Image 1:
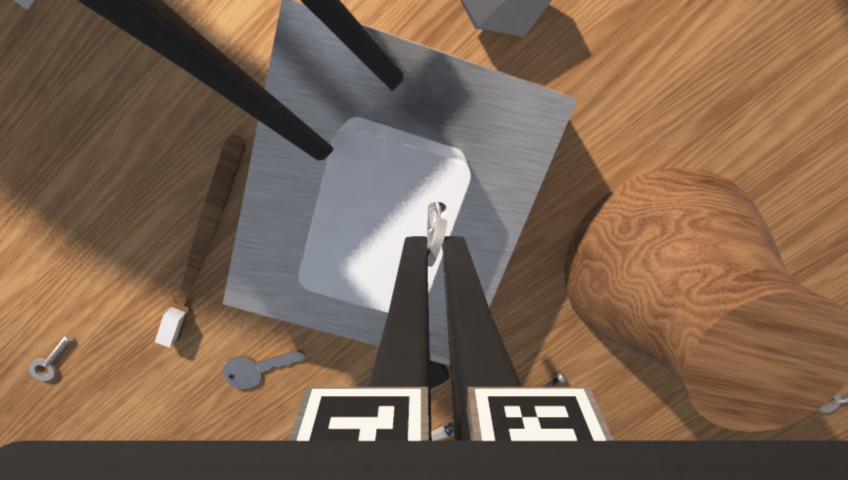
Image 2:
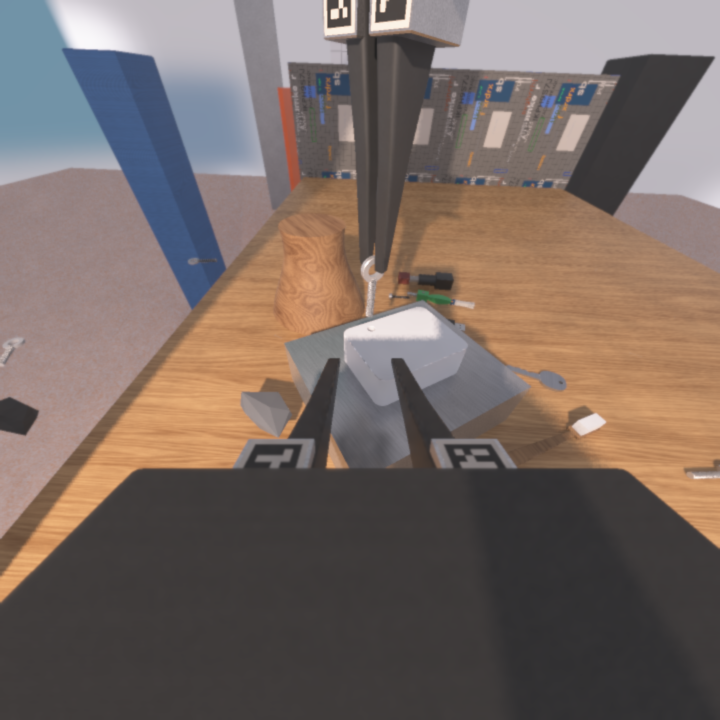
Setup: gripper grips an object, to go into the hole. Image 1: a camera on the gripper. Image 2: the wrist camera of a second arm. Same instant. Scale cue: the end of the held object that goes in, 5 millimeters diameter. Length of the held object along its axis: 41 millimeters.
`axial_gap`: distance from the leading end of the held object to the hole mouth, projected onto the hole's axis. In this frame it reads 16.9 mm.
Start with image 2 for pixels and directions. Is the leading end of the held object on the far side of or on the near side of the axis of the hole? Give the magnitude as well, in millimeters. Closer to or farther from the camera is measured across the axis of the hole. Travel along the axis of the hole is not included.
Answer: 6.4 mm to the near side

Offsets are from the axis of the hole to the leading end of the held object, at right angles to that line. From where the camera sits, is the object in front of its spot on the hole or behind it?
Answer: in front

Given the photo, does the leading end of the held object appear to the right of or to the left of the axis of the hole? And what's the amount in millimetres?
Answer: 2.0 mm left

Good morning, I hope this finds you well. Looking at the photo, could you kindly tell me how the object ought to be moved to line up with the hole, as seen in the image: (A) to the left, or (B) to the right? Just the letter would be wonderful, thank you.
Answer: B
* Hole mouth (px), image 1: (439, 209)
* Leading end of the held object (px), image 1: (434, 207)
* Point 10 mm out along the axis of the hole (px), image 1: (440, 217)
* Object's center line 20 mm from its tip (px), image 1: (434, 227)
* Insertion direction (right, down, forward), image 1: [0.00, -0.38, 0.93]
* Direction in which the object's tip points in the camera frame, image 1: [0.02, -0.38, 0.92]
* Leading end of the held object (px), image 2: (369, 314)
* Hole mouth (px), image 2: (371, 328)
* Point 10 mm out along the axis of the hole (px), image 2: (372, 317)
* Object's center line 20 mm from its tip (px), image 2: (371, 288)
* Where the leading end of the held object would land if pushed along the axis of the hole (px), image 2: (368, 334)
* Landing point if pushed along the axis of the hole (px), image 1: (433, 194)

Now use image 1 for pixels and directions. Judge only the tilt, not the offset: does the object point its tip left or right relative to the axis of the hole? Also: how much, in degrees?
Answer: 1° right

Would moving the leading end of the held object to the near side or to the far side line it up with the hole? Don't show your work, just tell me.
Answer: Far side

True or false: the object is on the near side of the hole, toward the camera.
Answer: True
